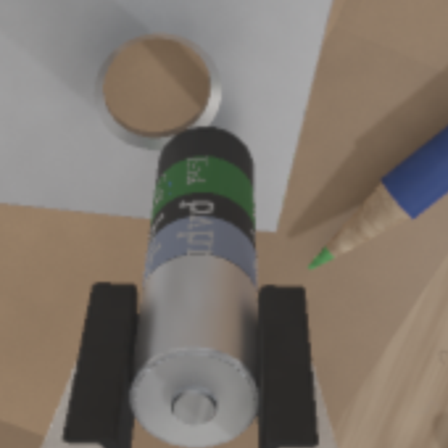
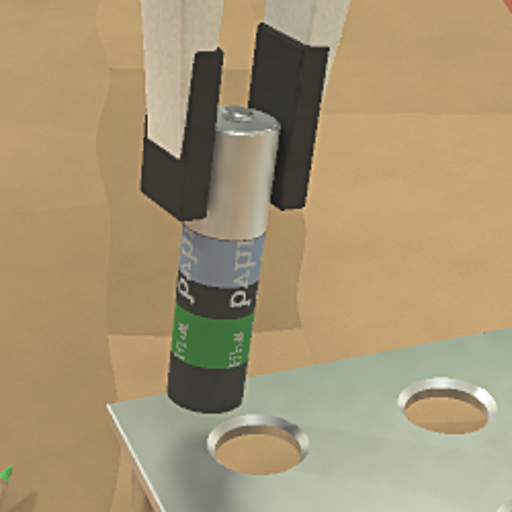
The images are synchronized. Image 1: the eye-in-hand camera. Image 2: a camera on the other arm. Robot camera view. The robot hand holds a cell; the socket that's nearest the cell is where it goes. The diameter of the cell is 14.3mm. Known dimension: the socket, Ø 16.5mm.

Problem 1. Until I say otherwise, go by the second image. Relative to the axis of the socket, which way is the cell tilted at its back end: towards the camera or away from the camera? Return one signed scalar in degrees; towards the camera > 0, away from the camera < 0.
-6.3
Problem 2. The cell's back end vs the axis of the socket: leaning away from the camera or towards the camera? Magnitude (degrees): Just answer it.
away, 6.3 degrees
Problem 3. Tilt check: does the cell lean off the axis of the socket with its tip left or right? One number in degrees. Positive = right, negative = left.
-5.4
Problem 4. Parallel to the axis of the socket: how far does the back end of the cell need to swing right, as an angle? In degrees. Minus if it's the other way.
-5.4
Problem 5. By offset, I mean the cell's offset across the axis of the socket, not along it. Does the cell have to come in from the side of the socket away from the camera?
Yes
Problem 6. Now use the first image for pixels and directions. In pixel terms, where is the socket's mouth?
(158, 92)
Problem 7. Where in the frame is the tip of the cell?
(206, 167)
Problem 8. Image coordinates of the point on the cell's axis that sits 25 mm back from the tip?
(201, 265)
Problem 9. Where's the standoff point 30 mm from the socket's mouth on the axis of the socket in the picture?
(175, 189)
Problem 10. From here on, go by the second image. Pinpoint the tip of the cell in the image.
(204, 396)
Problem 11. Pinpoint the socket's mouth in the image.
(258, 443)
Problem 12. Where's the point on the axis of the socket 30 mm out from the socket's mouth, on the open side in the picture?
(265, 299)
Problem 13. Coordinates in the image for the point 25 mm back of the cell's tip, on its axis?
(219, 267)
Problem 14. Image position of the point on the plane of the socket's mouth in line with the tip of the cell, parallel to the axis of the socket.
(204, 428)
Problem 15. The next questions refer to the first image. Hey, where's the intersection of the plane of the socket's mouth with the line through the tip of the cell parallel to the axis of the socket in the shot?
(200, 145)
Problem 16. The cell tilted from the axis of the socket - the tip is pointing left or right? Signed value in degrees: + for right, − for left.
8.3
